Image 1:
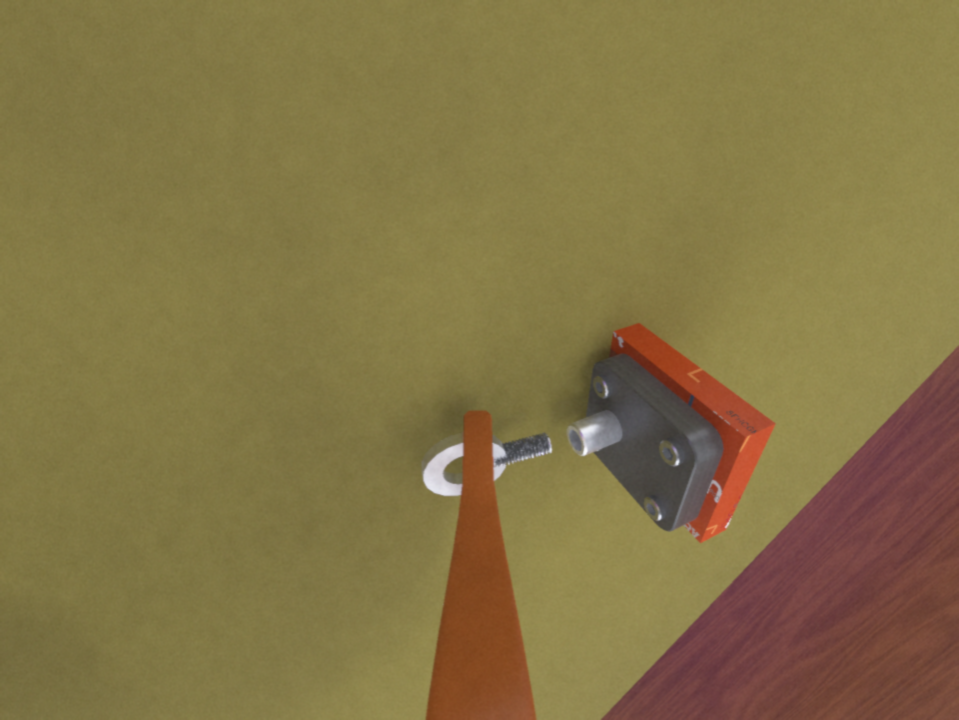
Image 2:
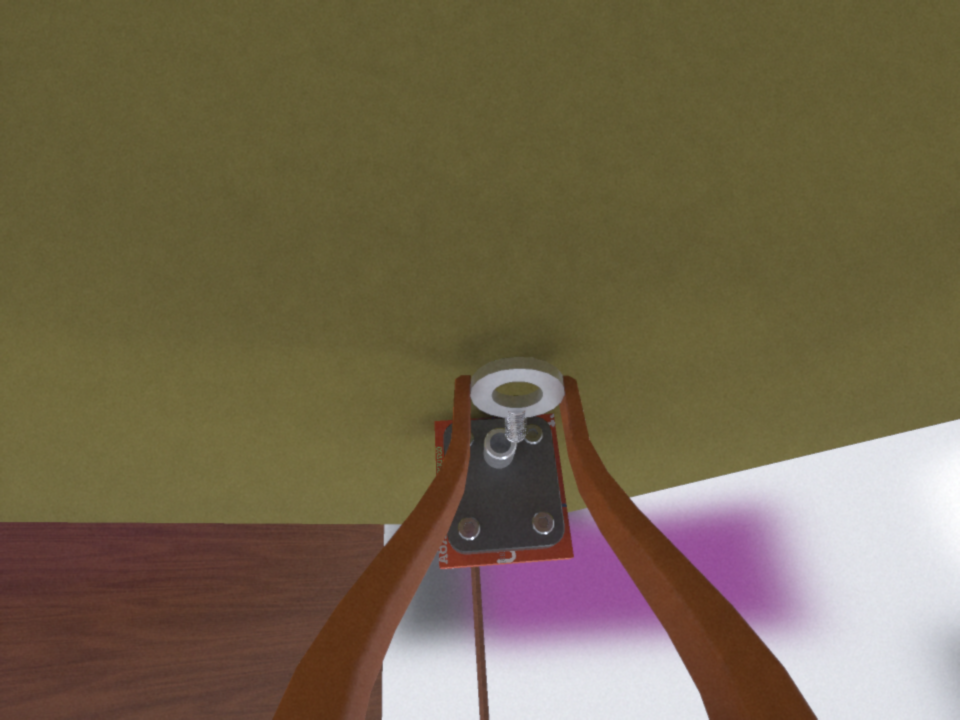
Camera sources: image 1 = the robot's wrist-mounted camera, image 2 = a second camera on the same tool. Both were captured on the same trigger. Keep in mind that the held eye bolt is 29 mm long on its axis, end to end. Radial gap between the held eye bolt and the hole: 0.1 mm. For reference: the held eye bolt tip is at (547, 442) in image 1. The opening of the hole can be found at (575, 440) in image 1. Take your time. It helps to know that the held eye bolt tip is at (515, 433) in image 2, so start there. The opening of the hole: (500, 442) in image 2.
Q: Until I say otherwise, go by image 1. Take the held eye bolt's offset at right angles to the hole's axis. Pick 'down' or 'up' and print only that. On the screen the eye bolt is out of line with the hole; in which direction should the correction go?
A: down
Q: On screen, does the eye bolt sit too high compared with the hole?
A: Yes
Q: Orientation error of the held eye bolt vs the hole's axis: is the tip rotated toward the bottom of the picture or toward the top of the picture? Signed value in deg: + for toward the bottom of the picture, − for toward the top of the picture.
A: 7
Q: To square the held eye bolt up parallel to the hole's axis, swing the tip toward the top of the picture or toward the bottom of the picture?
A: Up
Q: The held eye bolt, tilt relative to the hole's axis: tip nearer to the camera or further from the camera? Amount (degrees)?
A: Nearer, 8°
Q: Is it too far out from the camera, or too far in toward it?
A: Too far in toward the camera, 3 mm.
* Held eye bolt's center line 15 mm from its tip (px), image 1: (483, 459)
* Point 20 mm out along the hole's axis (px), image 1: (499, 470)
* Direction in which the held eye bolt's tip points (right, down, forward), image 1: [0.96, -0.21, 0.16]
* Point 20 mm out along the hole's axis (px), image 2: (505, 416)
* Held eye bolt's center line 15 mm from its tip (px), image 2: (516, 400)
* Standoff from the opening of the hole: 8 mm
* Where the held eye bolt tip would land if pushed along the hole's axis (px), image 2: (513, 442)
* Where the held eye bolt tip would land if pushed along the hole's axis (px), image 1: (576, 431)
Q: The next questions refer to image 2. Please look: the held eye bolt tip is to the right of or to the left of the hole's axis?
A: Right
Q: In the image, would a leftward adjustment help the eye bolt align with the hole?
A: Yes
